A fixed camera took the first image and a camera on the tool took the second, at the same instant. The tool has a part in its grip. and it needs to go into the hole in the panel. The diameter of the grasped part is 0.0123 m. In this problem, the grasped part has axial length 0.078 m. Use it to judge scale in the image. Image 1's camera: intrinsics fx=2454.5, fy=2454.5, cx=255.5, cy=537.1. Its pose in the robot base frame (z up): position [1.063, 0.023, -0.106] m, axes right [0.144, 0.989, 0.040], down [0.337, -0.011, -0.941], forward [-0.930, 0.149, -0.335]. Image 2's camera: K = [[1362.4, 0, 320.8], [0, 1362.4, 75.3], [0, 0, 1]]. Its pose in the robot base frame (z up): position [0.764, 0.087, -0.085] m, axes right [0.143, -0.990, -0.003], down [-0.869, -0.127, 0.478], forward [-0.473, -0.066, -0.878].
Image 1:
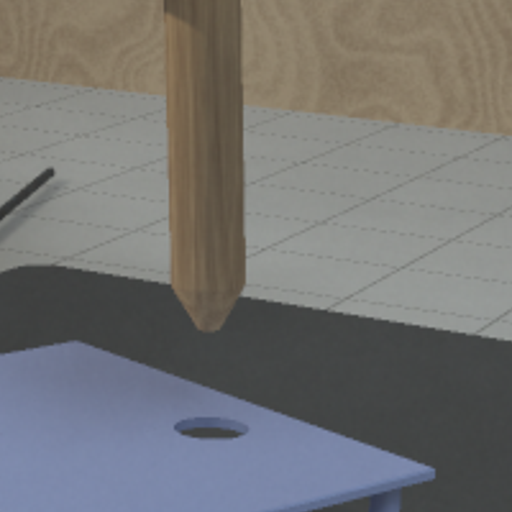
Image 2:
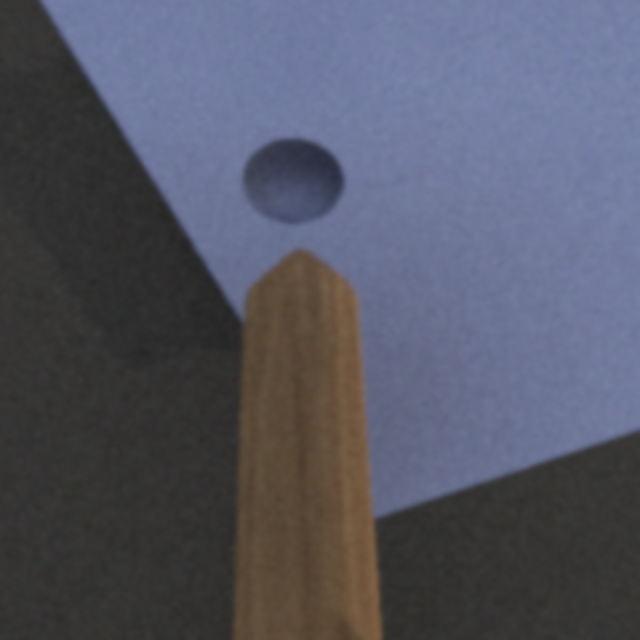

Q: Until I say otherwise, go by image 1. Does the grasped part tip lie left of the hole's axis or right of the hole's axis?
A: left
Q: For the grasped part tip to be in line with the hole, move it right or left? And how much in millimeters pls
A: 1 mm right
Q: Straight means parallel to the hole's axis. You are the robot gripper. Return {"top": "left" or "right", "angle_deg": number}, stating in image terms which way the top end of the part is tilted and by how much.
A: {"top": "left", "angle_deg": 3.1}
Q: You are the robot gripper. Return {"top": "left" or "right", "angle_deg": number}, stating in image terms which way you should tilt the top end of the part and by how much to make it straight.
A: {"top": "right", "angle_deg": 3.1}
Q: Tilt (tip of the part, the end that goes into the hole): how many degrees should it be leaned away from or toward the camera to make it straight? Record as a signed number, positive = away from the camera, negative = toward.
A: 5.0°
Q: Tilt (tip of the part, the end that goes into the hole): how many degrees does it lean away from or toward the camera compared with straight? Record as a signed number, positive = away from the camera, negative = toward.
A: -5.0°
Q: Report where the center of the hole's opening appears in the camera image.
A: (211, 428)
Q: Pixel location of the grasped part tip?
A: (209, 329)
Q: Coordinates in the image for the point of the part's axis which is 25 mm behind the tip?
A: (206, 177)
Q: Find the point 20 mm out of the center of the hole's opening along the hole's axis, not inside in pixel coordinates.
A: (215, 312)
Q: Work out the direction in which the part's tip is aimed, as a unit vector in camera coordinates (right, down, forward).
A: [0.02, 0.97, 0.25]
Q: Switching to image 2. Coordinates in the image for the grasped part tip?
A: (300, 260)
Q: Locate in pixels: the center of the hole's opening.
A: (293, 181)
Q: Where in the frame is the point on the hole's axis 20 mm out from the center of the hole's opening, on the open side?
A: (289, 280)
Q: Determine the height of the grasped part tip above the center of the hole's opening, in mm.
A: 17
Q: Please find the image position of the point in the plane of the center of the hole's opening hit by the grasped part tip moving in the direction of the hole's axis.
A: (302, 176)
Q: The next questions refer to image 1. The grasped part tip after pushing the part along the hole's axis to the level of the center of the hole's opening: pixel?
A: (205, 430)
